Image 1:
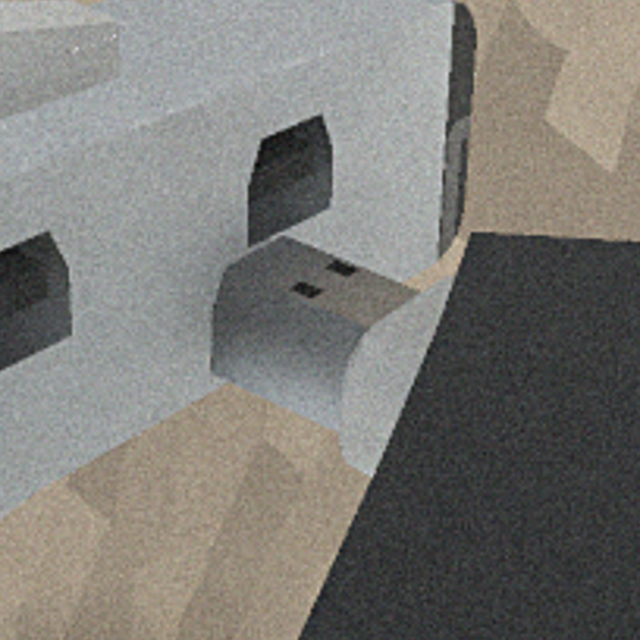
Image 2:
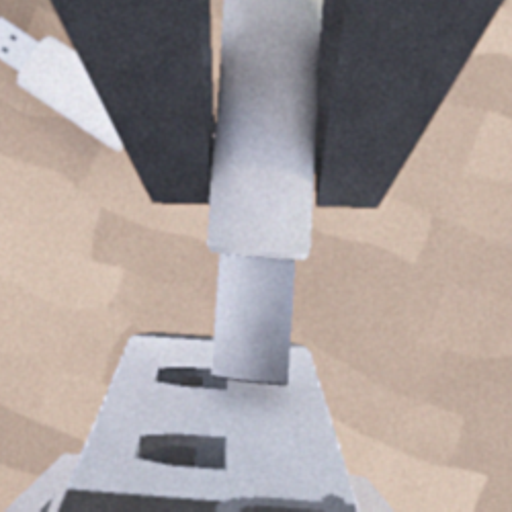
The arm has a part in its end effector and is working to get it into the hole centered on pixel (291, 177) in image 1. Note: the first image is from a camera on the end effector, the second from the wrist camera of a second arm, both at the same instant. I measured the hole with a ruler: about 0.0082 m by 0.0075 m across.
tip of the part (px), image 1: (250, 298)
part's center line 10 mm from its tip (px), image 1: (377, 353)
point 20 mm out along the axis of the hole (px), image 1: (538, 282)
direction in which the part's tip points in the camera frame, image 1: [-0.86, -0.33, 0.40]
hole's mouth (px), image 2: (191, 376)
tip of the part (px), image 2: (249, 375)
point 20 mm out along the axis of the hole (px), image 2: (201, 185)
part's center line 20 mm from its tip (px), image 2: (262, 172)
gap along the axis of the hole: 2.1 mm
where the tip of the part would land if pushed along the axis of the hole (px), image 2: (248, 397)
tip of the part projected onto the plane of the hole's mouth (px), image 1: (226, 287)

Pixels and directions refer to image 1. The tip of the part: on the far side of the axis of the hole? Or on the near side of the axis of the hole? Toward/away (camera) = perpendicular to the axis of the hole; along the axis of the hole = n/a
near side

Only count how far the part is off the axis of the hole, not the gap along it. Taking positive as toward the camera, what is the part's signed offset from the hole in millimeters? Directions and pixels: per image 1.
+1.3 mm

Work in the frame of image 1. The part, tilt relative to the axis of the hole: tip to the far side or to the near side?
near side

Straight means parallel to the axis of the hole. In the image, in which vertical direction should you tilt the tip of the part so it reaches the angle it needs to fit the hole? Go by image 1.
Up

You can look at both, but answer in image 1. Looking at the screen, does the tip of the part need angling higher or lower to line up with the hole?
Higher
